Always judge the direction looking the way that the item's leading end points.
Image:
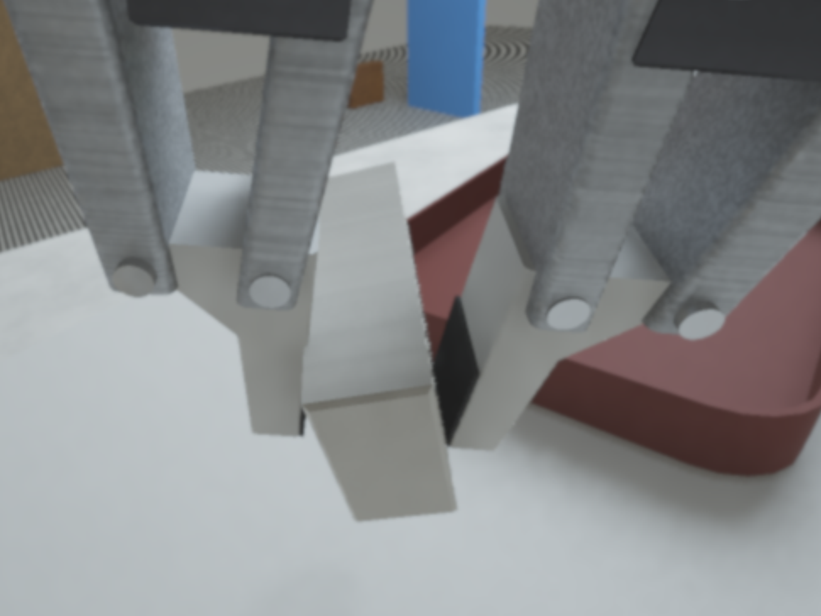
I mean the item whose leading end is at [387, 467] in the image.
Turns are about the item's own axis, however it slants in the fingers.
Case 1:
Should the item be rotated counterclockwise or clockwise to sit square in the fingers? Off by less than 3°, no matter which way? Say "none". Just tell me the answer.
Counterclockwise

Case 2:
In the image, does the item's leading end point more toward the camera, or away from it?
Toward
